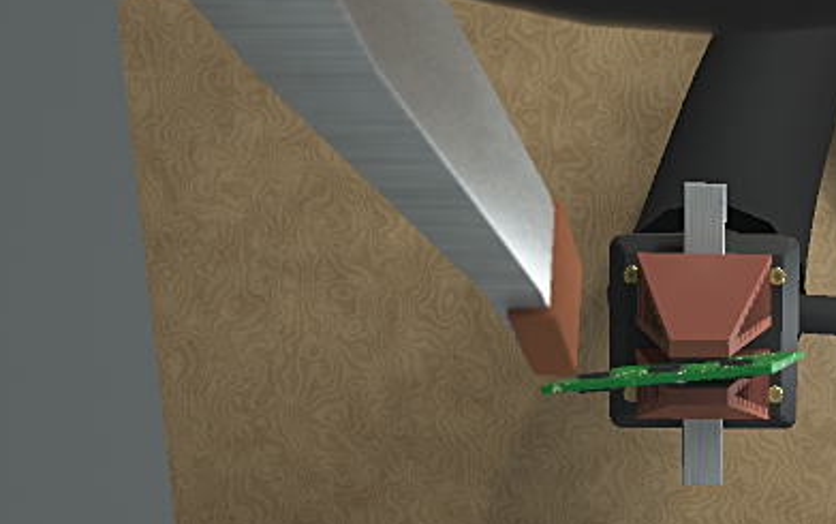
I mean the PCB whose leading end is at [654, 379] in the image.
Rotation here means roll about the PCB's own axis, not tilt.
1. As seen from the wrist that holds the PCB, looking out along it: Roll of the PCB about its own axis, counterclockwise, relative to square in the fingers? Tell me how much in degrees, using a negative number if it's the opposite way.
-7

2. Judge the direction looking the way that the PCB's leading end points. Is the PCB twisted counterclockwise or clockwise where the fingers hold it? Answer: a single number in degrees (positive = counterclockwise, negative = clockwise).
-7
